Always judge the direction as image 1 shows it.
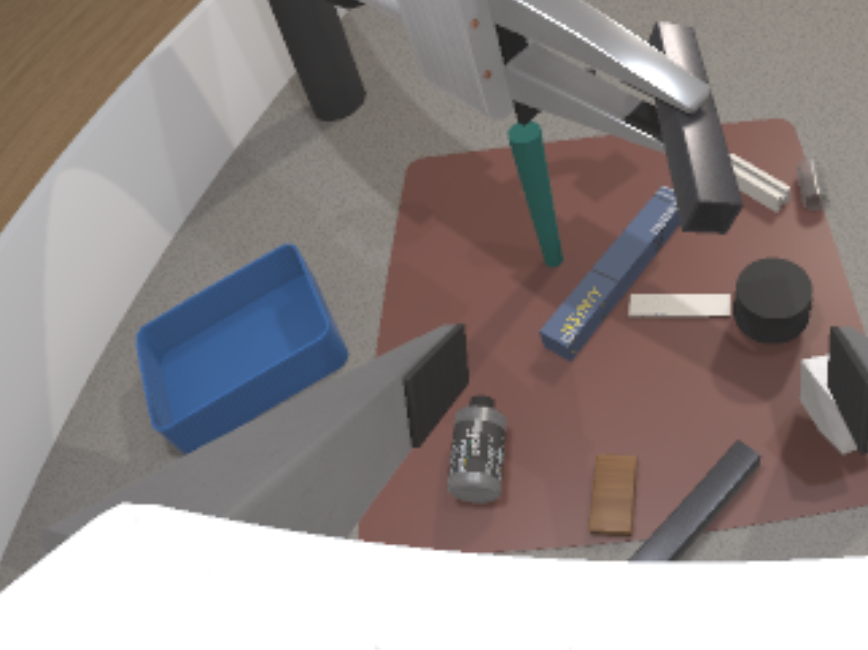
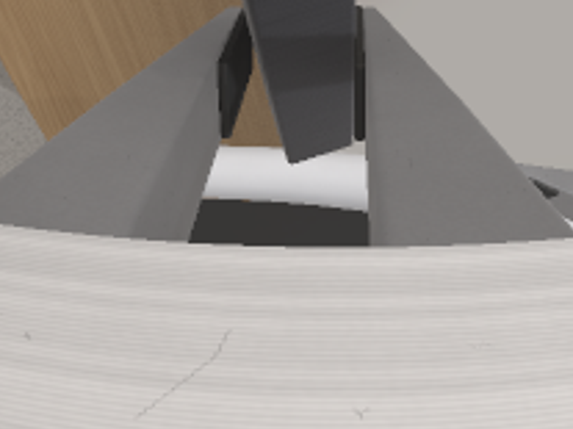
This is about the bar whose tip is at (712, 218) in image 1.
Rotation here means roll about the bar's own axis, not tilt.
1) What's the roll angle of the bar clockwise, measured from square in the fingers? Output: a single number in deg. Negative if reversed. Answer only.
19

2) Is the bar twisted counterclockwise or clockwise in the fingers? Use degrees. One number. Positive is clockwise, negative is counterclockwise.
19
